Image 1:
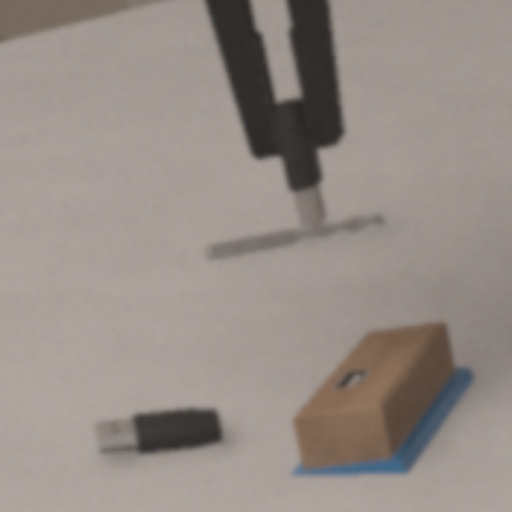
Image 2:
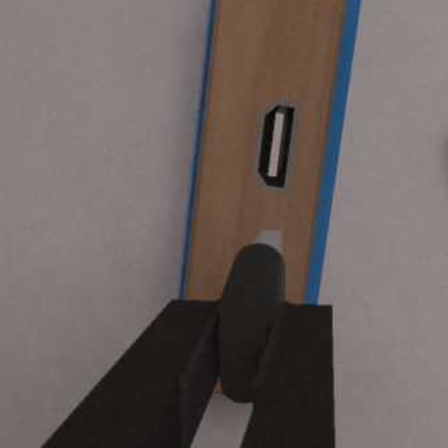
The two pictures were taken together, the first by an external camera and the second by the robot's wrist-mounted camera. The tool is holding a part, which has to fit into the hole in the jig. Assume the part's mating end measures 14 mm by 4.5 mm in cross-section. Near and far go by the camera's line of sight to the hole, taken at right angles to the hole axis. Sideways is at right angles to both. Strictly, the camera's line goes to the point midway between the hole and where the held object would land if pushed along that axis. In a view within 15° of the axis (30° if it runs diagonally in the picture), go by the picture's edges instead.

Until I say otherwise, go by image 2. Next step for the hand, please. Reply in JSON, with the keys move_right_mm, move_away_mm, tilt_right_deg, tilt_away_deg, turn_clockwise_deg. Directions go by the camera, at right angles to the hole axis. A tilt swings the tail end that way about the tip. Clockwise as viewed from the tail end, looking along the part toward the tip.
{"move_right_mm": -7.2, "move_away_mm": -9.3, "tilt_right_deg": -2, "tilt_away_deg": -2, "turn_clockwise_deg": 7}
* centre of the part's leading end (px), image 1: (315, 222)
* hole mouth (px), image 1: (352, 378)
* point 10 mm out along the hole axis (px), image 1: (343, 337)
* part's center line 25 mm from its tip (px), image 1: (291, 117)
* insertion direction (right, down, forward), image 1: [0.19, 0.94, 0.27]
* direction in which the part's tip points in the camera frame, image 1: [0.21, 0.95, 0.23]
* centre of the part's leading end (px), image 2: (266, 274)
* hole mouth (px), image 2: (275, 146)
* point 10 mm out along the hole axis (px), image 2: (268, 159)
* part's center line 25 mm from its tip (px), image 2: (246, 343)
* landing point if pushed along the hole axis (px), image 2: (291, 210)
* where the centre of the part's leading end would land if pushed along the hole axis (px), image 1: (345, 368)
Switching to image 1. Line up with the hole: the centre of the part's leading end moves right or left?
right
